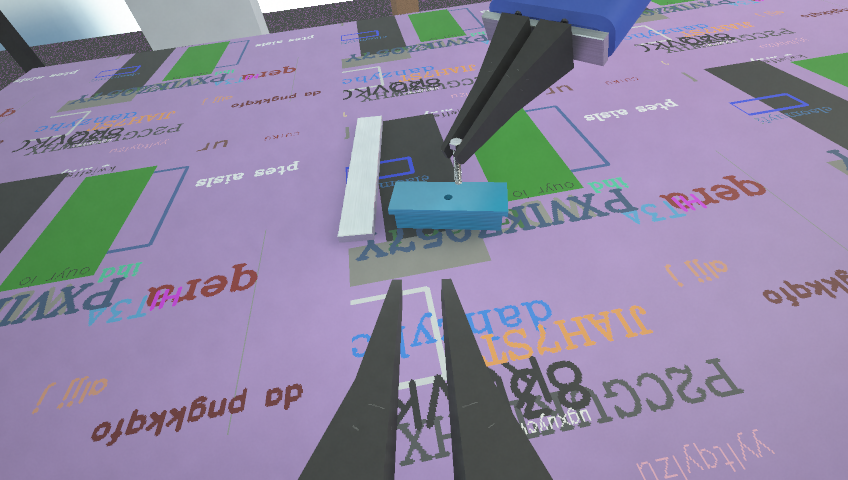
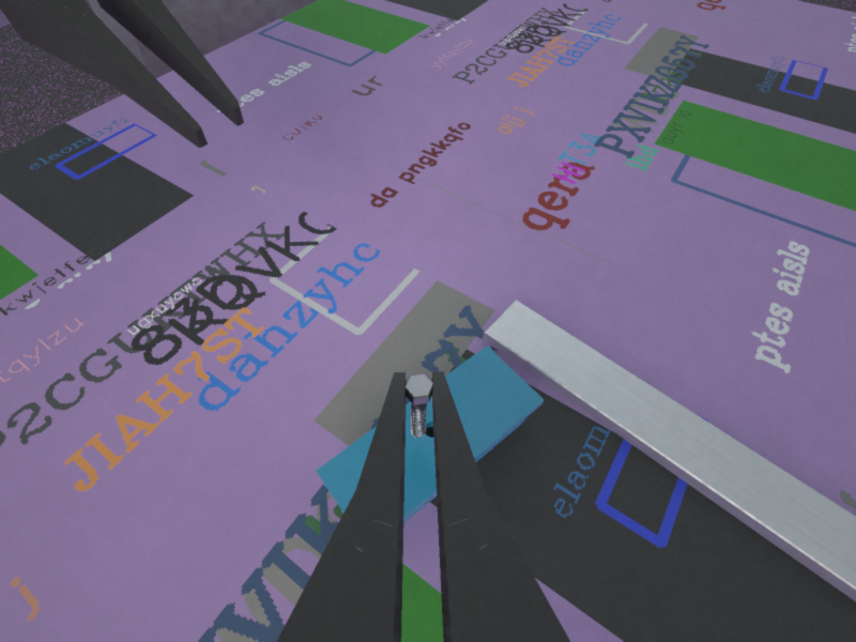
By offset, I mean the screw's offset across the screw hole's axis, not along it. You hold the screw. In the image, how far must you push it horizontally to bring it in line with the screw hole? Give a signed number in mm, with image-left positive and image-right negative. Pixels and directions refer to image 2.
-5.0 mm
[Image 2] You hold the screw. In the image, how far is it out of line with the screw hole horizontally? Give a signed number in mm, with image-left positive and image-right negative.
+5.0 mm
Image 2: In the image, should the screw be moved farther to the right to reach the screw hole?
Yes
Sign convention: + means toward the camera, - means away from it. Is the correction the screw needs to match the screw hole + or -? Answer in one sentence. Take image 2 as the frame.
The correction is -.
